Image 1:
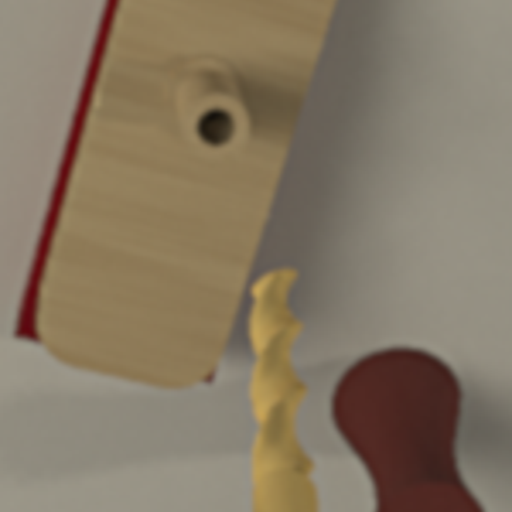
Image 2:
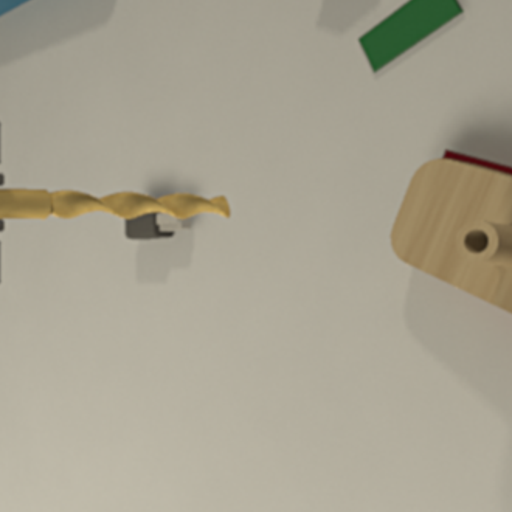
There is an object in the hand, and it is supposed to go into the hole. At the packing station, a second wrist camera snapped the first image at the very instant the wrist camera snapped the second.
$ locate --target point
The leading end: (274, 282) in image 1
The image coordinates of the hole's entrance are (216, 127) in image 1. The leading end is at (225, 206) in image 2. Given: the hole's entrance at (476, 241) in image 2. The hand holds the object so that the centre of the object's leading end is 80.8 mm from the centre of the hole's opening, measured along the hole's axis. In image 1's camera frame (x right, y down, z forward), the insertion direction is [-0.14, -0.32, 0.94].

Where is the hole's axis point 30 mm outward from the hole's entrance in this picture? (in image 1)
(232, 177)

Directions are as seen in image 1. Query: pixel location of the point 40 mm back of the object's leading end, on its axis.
(284, 477)

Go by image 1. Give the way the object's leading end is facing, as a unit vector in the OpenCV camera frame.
[-0.04, -0.38, 0.92]

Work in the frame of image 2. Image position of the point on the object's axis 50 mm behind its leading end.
(7, 203)

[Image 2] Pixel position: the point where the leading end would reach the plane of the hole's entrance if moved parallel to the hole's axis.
(467, 239)

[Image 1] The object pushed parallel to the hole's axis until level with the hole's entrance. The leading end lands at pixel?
(217, 112)

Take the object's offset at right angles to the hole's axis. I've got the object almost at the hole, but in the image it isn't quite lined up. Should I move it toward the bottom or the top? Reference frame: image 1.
bottom

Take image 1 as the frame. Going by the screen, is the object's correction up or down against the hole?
The correction is down on the screen.

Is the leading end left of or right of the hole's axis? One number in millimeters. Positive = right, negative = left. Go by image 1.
0.3

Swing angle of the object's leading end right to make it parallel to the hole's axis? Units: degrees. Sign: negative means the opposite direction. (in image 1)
-6

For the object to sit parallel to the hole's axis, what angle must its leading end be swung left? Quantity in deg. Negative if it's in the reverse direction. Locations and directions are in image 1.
6

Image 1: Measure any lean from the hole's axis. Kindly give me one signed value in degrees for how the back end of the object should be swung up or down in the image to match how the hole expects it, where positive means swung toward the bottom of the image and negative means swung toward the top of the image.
-4°

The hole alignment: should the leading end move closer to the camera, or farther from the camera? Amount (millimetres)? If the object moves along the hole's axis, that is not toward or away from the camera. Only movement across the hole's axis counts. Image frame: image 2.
closer, 2.4 mm

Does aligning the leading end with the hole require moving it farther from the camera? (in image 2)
no

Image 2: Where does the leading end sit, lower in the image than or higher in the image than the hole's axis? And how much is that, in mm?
higher, 0.1 mm
